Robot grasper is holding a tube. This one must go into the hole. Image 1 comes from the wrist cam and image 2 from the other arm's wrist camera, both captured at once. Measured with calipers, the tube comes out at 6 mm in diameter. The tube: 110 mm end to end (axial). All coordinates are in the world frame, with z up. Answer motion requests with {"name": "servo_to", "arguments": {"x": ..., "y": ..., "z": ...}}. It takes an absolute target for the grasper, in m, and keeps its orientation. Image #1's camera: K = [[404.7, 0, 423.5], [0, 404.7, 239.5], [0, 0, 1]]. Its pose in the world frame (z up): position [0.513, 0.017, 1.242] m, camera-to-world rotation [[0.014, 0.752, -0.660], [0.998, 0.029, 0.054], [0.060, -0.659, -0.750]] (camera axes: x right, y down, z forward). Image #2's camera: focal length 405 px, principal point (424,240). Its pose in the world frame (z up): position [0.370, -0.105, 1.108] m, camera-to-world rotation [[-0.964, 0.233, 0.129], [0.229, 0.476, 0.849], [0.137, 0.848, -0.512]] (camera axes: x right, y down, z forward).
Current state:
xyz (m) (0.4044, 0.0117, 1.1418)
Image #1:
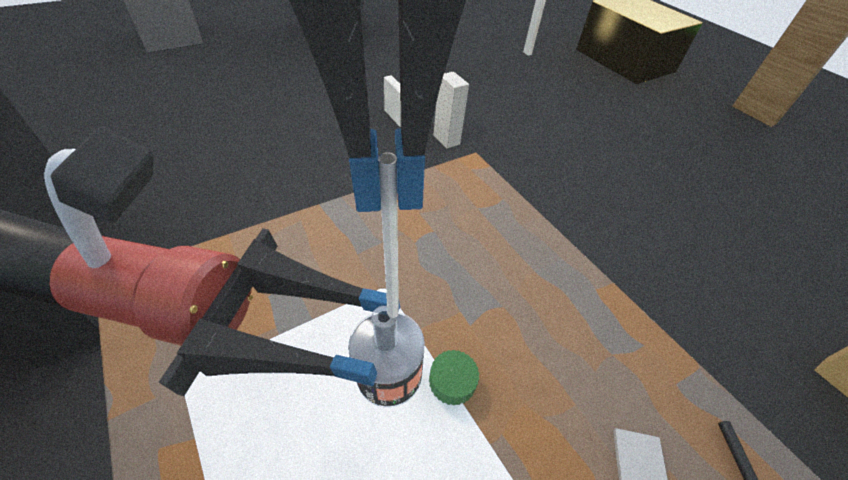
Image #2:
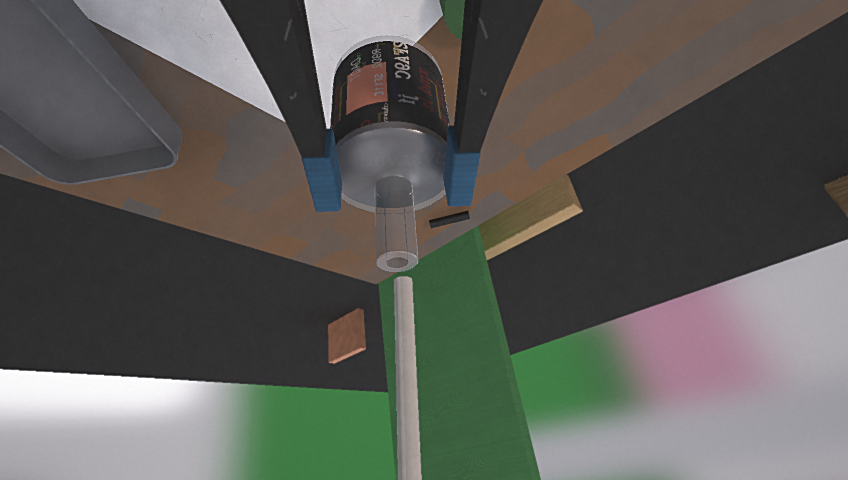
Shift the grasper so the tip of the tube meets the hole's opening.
{"name": "servo_to", "arguments": {"x": 0.4045, "y": 0.0067, "z": 1.1377}}
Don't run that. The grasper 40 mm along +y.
{"name": "servo_to", "arguments": {"x": 0.4044, "y": 0.0517, "z": 1.1418}}
